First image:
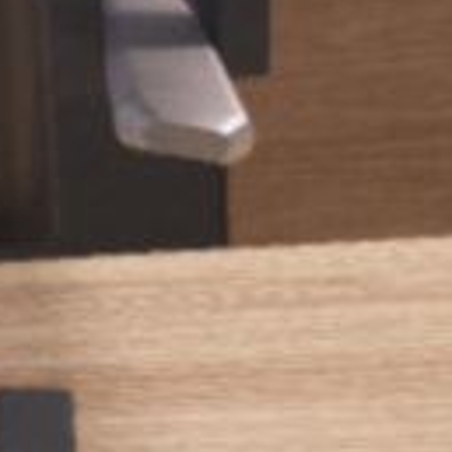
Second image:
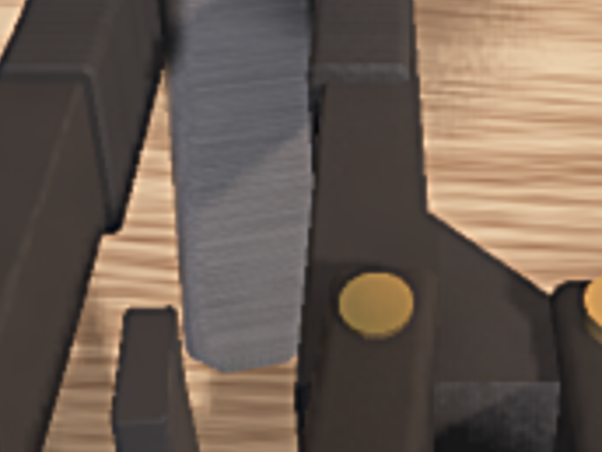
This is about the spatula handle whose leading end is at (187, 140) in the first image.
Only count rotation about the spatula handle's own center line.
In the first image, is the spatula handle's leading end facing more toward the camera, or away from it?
Toward
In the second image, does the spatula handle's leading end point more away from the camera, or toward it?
Away
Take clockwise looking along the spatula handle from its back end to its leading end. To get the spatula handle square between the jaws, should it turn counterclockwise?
No
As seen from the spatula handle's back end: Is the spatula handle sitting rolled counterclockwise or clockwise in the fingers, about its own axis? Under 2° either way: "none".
Counterclockwise
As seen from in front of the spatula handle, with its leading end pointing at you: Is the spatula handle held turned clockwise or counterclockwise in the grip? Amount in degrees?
14° clockwise
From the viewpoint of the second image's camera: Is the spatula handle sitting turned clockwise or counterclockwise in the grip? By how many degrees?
14° counterclockwise
